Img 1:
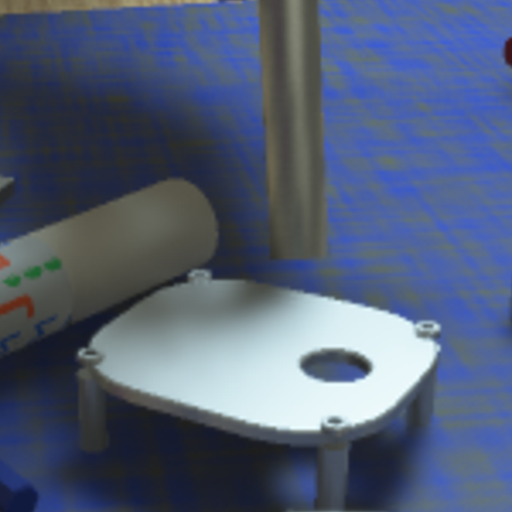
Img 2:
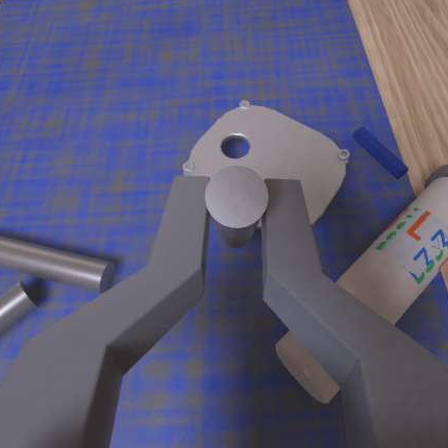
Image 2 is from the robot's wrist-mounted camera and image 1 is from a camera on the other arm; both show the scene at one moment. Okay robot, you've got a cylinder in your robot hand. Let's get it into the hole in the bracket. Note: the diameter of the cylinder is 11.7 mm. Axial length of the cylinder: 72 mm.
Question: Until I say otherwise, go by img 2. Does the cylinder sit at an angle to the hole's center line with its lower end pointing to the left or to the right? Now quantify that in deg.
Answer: 1° left
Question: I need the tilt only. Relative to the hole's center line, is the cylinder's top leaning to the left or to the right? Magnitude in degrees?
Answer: 1° right
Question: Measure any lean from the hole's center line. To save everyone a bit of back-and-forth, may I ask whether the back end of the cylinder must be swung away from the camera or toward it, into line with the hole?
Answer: Away
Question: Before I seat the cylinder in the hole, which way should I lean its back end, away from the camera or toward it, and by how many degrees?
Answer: Away from the camera, by 19 degrees.
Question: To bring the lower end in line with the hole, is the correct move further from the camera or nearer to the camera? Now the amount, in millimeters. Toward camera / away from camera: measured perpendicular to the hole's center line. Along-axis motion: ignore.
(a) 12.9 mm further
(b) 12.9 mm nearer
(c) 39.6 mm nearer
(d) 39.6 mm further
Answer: d
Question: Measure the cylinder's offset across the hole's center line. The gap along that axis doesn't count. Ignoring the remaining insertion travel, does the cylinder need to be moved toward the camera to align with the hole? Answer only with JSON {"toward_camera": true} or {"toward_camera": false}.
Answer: {"toward_camera": false}
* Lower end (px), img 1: x=299, y=256
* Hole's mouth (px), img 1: x=335, y=365
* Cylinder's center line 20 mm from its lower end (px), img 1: x=295, y=155
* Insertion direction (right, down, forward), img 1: [0.04, 0.87, 0.50]
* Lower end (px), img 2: x=235, y=231
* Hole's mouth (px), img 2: x=235, y=145
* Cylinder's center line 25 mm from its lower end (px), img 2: x=235, y=223
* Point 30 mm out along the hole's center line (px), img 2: x=232, y=96
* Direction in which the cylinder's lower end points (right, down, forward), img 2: [0.03, 0.28, 0.96]
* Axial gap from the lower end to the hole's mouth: 3.5 mm
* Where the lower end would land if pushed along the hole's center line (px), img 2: x=235, y=235
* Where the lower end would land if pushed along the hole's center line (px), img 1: x=298, y=273
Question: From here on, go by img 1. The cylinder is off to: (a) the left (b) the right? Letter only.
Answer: a
